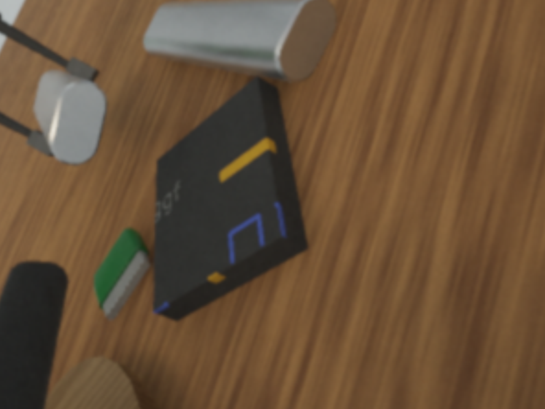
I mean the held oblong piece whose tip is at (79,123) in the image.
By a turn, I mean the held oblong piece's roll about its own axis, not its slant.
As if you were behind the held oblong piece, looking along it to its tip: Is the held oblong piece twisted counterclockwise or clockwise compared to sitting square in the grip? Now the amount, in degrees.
Clockwise, 15°
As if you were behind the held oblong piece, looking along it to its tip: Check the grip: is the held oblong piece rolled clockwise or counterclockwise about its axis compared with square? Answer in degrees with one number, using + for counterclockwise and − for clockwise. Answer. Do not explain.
-15
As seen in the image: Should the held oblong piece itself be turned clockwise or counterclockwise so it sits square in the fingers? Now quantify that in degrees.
Clockwise, 15°
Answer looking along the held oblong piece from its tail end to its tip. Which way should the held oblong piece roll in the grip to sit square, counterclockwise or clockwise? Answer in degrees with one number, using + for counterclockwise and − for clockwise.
15
